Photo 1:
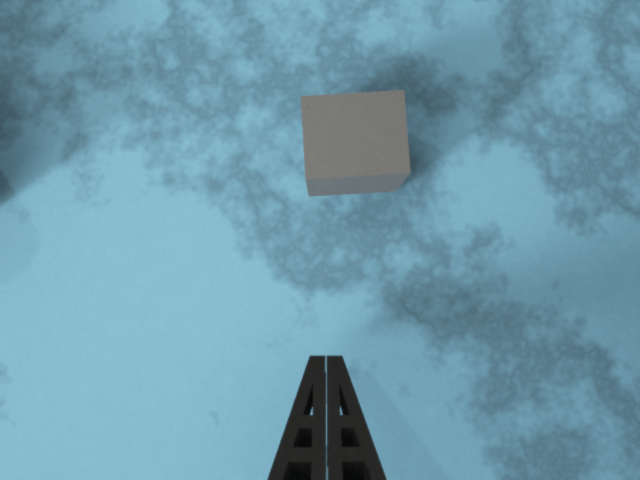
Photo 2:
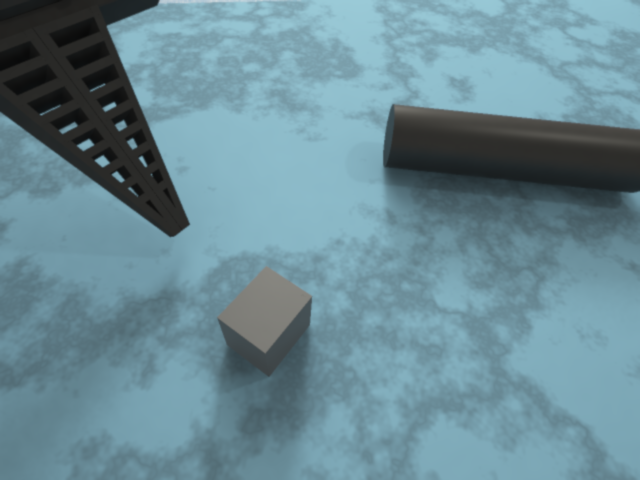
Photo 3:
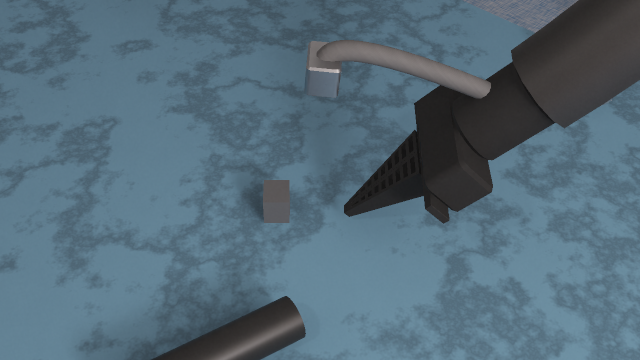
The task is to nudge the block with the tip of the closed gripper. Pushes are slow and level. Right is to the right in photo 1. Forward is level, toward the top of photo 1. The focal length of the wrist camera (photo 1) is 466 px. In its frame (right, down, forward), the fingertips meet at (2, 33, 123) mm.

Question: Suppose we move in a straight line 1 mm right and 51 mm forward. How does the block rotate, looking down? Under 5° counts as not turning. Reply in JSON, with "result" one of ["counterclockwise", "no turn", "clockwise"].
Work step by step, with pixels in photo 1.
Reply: The push goes from (326, 362) to (329, 173).
In photo 1, it goes mostly up.
The center of mass is at (352, 147).
The push's line passes left of the center of mass.
Pushing up, left of the center of mass, turns it clockwise.
Answer: {"result": "clockwise"}
